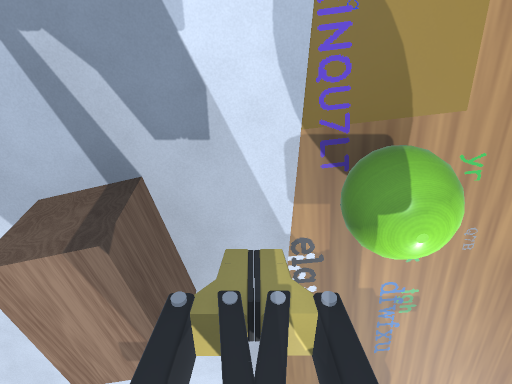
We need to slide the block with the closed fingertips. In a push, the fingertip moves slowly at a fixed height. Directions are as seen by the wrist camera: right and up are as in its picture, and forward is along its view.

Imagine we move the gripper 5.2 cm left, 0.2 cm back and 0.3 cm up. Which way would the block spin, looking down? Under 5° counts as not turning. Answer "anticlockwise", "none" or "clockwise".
anticlockwise
